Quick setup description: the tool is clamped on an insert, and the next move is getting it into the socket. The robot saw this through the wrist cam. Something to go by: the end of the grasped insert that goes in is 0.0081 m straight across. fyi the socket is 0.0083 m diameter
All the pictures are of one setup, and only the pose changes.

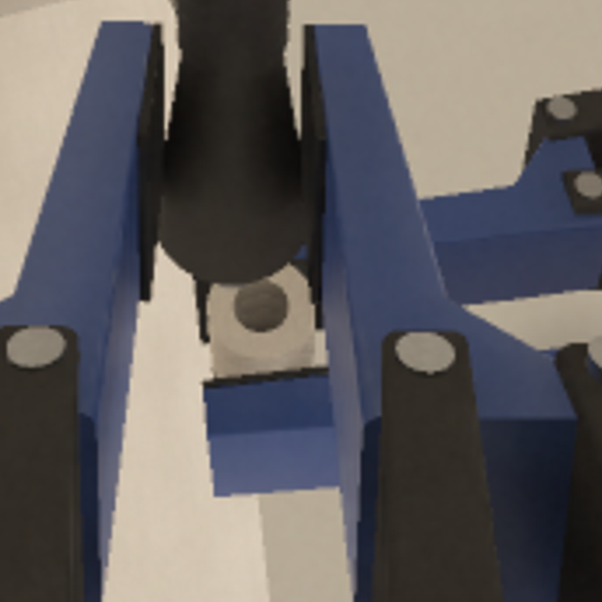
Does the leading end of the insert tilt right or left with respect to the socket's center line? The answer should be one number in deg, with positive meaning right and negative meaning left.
-2

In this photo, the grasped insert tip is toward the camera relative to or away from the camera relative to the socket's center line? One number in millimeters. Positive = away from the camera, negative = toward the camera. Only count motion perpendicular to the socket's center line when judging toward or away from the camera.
0

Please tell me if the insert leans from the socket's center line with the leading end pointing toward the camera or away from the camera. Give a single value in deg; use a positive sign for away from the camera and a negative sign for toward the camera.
0
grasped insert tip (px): (231,267)
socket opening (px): (260,305)
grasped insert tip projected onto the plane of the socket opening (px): (233,305)
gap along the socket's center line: 11 mm

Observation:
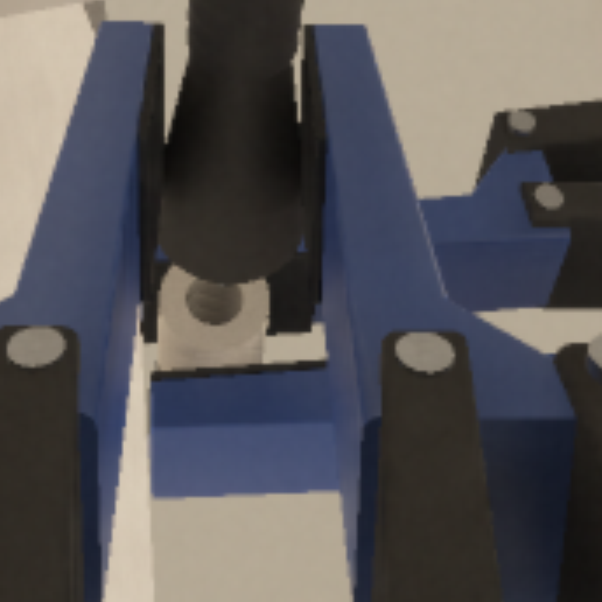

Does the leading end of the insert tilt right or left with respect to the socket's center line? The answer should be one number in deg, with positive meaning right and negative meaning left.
0

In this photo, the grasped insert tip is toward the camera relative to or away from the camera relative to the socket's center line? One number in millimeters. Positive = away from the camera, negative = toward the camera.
2

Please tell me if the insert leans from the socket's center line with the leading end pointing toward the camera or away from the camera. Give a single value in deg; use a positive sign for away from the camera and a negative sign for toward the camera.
4
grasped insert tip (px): (224,264)
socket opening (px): (214,298)
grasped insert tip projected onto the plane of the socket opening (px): (222,285)
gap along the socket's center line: 5 mm

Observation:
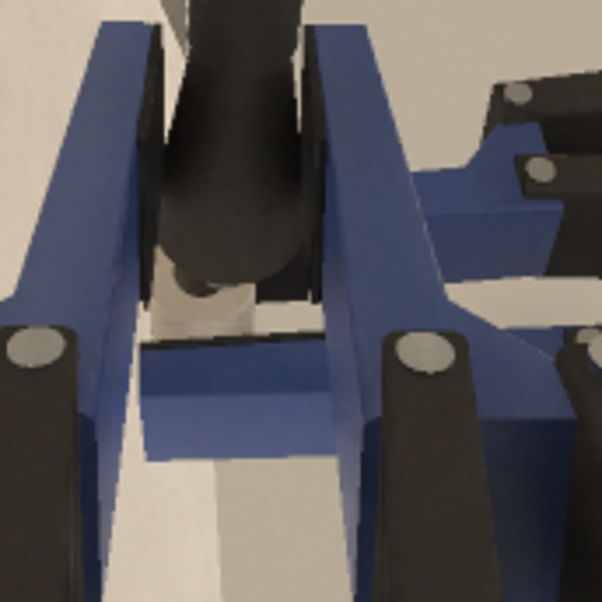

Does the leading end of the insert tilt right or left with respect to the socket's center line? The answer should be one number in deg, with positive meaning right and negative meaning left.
-2

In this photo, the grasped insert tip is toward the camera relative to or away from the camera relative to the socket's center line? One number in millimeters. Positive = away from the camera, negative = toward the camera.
-3

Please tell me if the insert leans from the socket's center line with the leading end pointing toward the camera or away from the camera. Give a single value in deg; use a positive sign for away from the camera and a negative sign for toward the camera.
0
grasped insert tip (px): (223,267)
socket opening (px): (201,271)
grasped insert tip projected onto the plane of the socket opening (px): (223,288)
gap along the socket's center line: 6 mm

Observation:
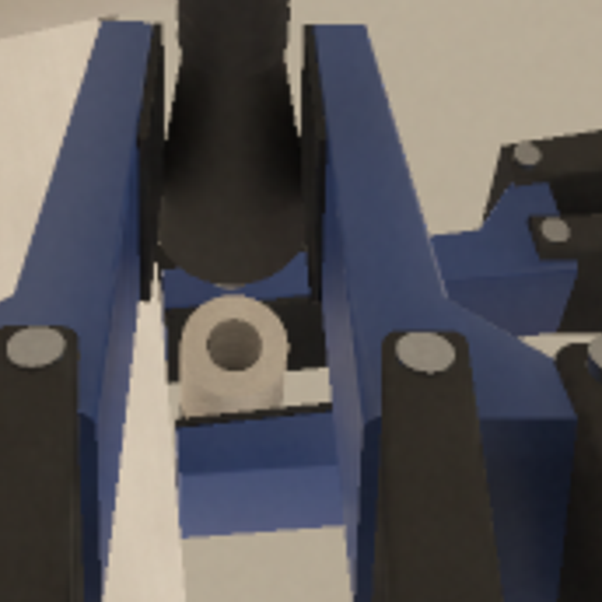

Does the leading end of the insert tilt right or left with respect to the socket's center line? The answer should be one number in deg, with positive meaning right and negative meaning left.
1

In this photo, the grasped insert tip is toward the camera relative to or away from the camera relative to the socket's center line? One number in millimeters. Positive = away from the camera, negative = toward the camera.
3

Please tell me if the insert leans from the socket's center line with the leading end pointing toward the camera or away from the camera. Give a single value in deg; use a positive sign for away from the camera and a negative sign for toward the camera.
2
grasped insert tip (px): (230,268)
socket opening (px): (234,344)
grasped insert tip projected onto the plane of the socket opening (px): (227,328)
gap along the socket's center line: 16 mm

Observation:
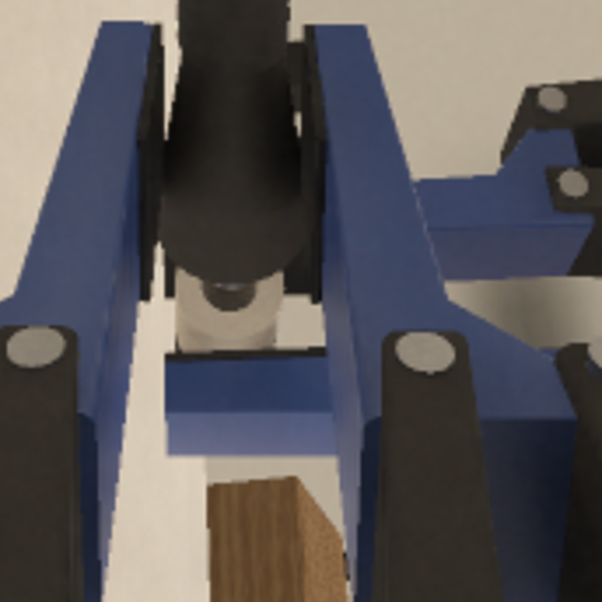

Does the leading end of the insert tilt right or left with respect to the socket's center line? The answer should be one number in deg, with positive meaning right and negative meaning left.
2

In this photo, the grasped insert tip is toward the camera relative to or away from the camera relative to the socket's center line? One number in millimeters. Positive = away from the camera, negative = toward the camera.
0

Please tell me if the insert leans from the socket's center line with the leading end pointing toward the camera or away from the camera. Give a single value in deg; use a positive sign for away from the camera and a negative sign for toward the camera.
-7
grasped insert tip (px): (230,268)
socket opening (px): (229,283)
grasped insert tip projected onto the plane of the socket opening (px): (229,284)
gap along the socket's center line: 6 mm

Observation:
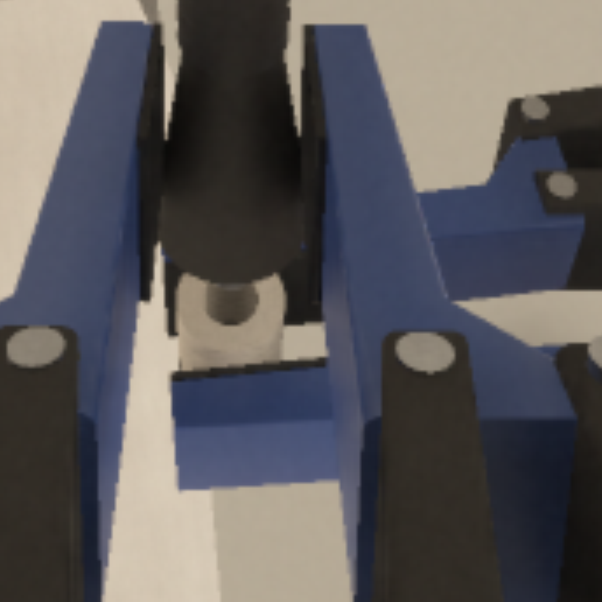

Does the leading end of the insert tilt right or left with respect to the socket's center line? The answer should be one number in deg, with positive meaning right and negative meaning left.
0

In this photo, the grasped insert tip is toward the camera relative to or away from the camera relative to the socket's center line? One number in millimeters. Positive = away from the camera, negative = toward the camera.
0

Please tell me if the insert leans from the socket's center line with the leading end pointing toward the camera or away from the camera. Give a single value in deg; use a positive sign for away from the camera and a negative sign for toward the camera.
0
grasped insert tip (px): (230,268)
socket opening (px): (230,298)
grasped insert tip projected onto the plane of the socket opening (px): (230,298)
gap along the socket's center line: 9 mm
